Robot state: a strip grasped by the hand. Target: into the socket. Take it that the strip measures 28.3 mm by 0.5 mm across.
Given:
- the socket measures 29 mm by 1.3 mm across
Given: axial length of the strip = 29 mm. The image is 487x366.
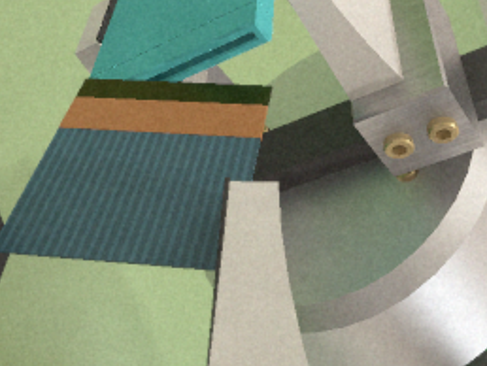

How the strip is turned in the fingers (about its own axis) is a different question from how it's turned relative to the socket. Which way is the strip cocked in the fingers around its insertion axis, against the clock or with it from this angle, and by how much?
Against the clock, 5°
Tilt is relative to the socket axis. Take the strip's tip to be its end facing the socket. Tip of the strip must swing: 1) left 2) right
1
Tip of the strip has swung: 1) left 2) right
2
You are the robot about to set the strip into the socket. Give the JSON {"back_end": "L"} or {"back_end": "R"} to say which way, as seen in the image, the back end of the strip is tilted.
{"back_end": "L"}
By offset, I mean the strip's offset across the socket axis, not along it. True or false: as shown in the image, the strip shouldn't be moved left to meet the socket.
False
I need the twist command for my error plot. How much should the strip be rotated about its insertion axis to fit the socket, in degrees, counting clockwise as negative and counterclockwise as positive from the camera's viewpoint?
27°
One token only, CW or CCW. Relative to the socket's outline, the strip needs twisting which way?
CCW
